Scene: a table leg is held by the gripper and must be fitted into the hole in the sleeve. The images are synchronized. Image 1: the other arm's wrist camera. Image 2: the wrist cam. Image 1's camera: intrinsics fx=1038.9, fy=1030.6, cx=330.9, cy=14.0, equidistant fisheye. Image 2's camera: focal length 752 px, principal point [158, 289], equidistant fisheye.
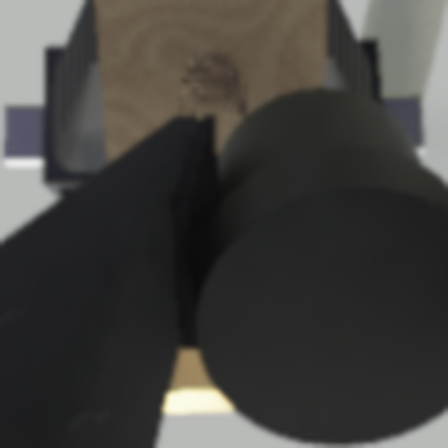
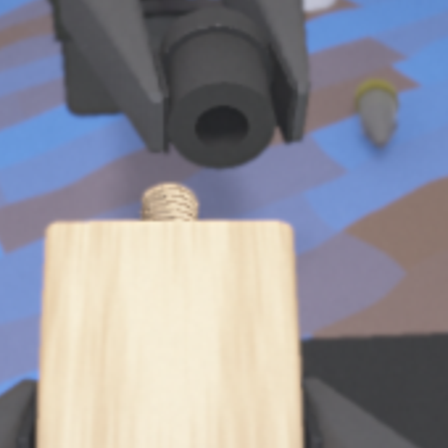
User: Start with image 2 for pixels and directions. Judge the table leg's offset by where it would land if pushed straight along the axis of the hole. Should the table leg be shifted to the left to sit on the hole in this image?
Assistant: No
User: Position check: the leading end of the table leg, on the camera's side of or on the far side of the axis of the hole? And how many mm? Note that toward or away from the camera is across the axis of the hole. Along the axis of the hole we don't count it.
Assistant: Camera's side, 6.0 mm
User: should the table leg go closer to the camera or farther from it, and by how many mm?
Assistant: farther from the camera, 6.0 mm
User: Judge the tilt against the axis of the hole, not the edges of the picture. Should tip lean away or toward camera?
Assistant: away
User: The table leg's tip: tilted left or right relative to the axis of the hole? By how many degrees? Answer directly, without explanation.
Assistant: Right, 1°
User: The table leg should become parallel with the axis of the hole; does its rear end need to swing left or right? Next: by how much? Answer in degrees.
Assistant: Right, 1°
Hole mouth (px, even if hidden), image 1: [318, 184]
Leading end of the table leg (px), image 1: [215, 137]
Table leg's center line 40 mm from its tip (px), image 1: [211, 8]
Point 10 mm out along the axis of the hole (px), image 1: [307, 141]
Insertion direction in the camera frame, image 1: [0.11, 0.26, -0.96]
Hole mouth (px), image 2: [222, 127]
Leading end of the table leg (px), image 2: [169, 202]
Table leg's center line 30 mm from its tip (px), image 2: [169, 395]
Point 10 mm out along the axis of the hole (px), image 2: [226, 164]
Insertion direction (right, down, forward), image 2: [0.00, -0.75, 0.66]
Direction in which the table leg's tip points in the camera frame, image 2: [0.01, -0.82, 0.58]
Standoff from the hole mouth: 25.0 mm
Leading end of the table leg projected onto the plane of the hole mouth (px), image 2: [167, 101]
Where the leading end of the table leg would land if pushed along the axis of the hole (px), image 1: [217, 240]
